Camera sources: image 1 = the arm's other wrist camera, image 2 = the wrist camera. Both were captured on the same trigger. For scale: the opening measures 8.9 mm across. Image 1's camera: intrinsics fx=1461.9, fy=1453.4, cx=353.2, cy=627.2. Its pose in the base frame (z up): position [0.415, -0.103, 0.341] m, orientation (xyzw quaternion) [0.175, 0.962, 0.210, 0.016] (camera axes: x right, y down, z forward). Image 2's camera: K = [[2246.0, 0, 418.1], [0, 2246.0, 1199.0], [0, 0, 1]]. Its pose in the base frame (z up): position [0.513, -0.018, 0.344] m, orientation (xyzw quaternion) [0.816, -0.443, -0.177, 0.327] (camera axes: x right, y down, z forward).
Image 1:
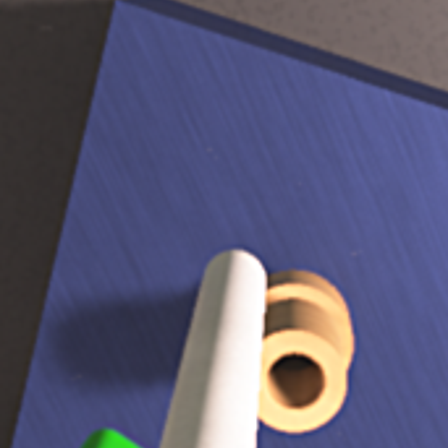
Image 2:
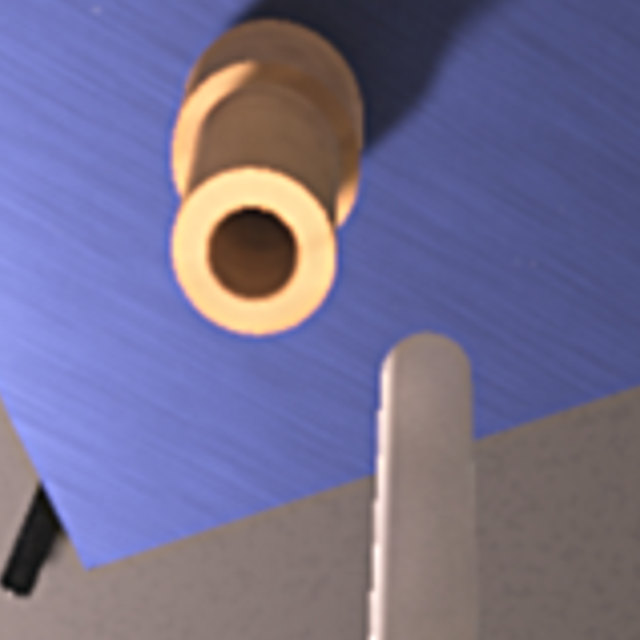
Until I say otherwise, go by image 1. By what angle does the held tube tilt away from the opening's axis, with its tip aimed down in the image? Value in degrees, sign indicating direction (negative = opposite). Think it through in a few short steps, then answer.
Tip at (234, 281)
50 mm back along its center line: (219, 372)
If it were straight, that would be at (219, 367)
The difference has a component of 5.9 px down in the image
At about 8.84 px/mm, that's 5.9 / 8.84 = 0.7 mm
Its tail end leans asin(0.7 / 50) = 1° that way, so its tip points up in the image
Answer: -1
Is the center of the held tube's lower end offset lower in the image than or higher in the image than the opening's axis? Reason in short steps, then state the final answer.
Tip at (234, 281), opening at (294, 381)
Gap along the axis ≈ 8.6 mm
Pushed straight in, it lands at (236, 270)
Its miss has a component of 112.0 px up in the image
Scale that way ≈ 6.62 px/mm
Offset = 112.0 / 6.62 = 16.9 mm
Answer: Higher
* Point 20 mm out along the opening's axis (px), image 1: (295, 417)
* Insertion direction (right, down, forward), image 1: [-0.04, -0.41, 0.91]
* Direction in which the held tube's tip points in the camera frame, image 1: [-0.04, -0.42, 0.91]
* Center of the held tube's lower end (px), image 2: (427, 376)
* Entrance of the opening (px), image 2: (254, 253)
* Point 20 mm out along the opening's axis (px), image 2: (242, 338)
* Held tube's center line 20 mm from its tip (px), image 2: (426, 468)
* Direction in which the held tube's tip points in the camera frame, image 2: [0.01, -0.68, 0.73]
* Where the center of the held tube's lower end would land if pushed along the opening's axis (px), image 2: (427, 340)
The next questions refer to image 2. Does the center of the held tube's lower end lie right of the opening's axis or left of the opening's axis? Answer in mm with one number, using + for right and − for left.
17.5
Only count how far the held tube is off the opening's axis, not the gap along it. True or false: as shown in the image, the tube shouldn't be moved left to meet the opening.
False
